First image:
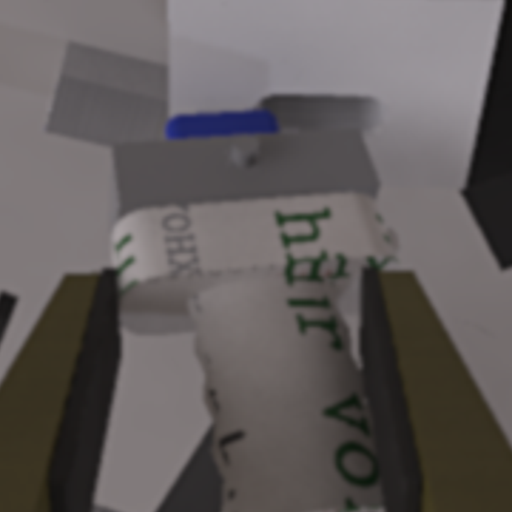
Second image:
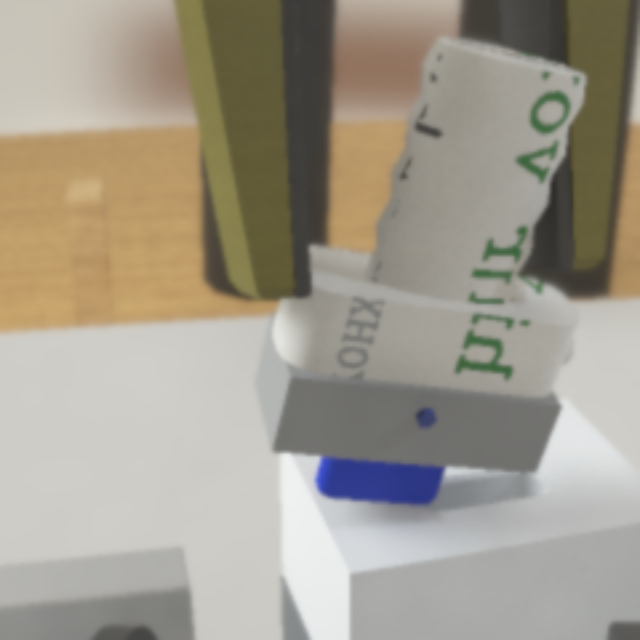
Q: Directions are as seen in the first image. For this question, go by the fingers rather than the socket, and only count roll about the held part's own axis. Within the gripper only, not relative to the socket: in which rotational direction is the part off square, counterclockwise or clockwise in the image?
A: Clockwise

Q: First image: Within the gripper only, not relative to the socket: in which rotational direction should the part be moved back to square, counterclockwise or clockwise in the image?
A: Counterclockwise

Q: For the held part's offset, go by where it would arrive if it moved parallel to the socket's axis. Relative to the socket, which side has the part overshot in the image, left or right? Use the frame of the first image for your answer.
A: Left

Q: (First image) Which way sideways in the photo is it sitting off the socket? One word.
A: left

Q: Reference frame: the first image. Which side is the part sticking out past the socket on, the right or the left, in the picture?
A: left

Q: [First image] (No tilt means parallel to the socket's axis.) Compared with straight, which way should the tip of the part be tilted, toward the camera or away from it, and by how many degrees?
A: Away from the camera, 7°

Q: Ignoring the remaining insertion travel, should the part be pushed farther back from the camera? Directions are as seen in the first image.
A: Yes.

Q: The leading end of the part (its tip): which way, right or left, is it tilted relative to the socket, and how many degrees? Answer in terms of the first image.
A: Left, 11°

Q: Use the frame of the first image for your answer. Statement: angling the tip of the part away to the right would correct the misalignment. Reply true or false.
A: true

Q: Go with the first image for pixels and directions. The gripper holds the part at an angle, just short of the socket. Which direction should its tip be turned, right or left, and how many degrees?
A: Right, 11 degrees

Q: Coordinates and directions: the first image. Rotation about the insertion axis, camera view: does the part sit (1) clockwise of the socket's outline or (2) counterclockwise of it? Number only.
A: 1

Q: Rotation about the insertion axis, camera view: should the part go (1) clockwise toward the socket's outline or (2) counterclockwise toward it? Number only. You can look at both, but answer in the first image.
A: 2

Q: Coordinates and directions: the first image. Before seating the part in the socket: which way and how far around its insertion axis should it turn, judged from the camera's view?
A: counterclockwise 4°
